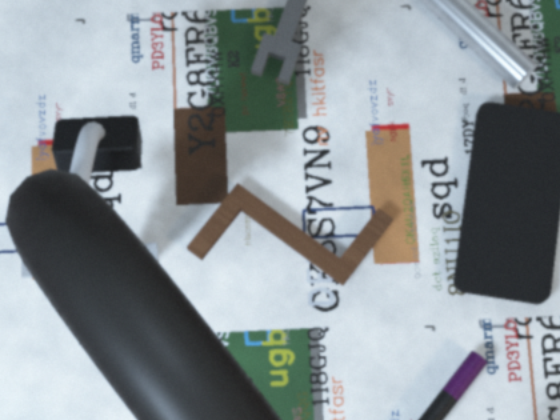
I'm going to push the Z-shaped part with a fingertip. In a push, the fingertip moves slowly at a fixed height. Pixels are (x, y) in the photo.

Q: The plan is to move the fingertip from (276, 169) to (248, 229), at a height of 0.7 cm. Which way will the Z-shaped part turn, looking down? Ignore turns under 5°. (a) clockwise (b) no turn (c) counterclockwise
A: c
